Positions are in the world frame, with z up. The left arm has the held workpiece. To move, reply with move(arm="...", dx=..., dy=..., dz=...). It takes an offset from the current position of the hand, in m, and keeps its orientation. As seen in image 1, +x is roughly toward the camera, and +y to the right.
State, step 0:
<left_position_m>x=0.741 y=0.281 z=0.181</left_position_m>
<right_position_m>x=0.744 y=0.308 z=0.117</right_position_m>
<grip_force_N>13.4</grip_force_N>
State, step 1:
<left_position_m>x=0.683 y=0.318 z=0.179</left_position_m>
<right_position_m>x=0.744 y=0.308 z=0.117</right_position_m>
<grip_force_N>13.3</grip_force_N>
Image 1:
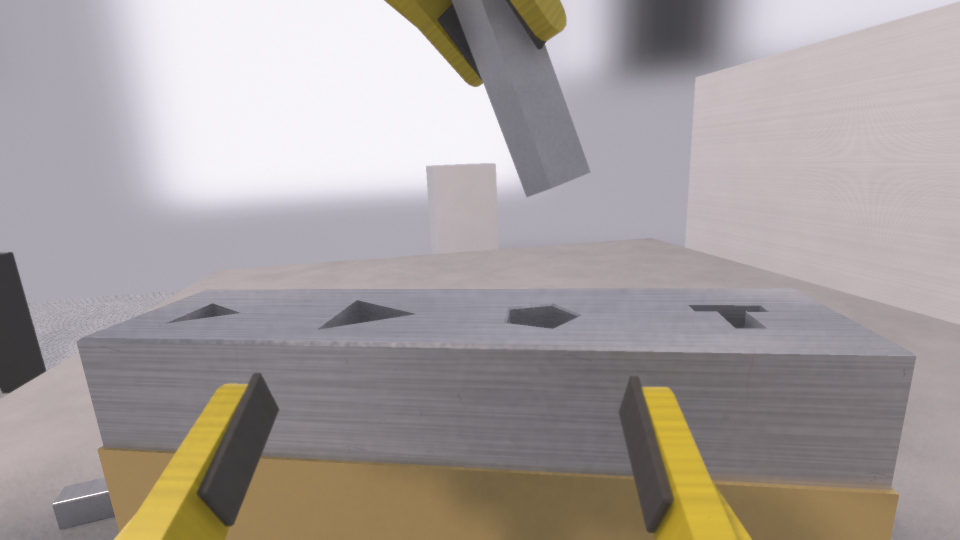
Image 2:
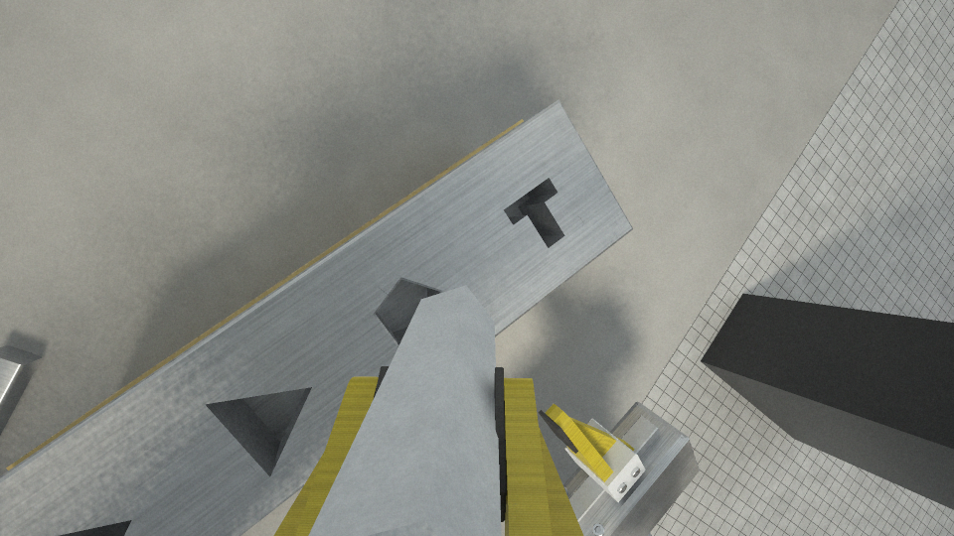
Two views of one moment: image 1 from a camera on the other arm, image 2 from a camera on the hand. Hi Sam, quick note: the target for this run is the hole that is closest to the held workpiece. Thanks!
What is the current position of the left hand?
x=0.683 y=0.318 z=0.179
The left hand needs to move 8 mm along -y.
move(arm="left", dx=0.000, dy=-0.008, dz=0.000)
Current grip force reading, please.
13.3 N
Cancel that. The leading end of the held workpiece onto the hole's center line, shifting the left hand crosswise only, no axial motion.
move(arm="left", dx=0.000, dy=-0.006, dz=0.000)
